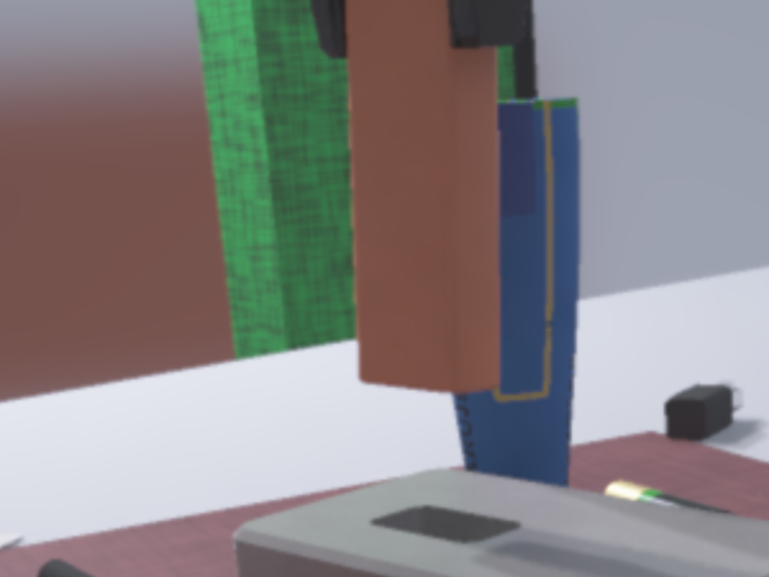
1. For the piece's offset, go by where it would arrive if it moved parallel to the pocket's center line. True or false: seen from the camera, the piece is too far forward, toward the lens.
False
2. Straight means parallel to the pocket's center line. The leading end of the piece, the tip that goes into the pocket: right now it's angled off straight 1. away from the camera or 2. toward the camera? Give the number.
2
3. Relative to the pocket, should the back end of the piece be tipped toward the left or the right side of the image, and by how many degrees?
Toward the left side, 3 degrees
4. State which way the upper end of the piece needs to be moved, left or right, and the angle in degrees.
Left, 3 degrees
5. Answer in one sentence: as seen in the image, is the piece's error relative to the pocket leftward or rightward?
Its error is leftward.
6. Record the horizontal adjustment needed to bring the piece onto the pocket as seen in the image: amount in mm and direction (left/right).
1.1 mm right
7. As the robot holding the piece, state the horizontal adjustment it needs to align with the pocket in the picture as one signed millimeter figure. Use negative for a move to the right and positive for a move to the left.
-1.1 mm
